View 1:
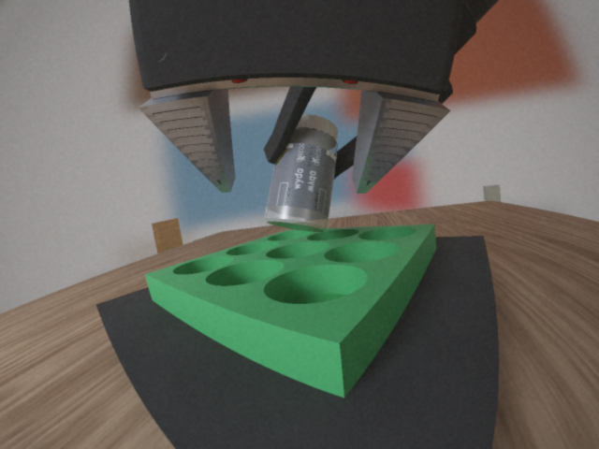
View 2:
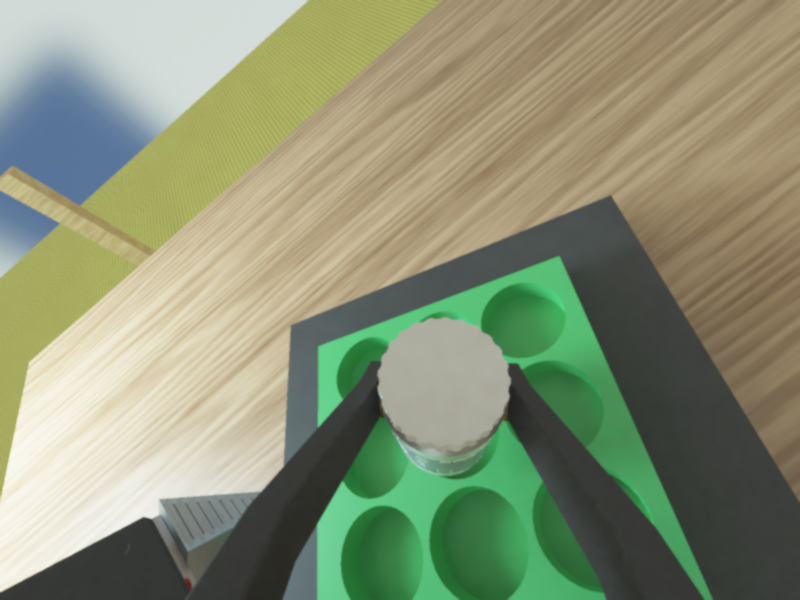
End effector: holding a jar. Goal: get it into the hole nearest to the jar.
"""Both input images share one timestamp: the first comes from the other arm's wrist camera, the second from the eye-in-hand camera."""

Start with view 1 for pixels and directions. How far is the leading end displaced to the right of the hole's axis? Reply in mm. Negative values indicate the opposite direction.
0.7
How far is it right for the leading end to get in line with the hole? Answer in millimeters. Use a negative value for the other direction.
-0.7
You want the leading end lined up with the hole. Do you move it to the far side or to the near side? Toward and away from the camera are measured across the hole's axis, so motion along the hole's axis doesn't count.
far side
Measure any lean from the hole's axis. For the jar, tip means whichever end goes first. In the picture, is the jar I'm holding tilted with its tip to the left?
Yes
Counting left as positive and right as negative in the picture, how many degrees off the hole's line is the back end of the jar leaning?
-18°
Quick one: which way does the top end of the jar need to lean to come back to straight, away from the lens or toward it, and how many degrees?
Toward the lens, 13°
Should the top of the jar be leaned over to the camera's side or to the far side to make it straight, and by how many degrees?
To the camera's side, 13 degrees.
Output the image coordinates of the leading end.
(295, 226)
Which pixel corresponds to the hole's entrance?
(297, 249)
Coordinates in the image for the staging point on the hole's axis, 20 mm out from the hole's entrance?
(293, 224)
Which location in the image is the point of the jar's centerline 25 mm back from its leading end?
(300, 195)
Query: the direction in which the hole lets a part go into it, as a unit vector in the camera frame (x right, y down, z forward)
[0.15, 0.98, 0.13]
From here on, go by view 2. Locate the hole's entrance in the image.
(455, 431)
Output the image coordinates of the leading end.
(443, 426)
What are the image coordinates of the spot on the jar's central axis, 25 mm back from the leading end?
(443, 415)
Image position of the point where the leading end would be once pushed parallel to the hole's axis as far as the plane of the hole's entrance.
(455, 433)
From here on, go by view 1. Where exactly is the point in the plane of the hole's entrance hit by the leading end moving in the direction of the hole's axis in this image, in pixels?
(298, 249)
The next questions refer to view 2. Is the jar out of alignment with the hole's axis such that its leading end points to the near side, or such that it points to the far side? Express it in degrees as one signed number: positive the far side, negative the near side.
20
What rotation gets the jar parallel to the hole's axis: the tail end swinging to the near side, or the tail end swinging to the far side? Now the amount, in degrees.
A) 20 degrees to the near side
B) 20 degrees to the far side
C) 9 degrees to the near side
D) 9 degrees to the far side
B
